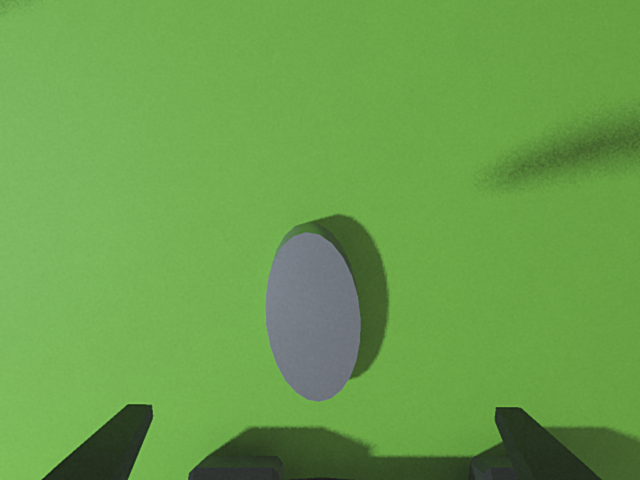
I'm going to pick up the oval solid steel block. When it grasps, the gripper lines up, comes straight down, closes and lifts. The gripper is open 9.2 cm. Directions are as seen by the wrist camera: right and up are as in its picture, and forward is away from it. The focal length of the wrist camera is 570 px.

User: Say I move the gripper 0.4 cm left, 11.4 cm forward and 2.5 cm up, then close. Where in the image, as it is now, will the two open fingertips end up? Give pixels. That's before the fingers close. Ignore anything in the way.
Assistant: [214, 285] and [410, 286]

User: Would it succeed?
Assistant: Yes
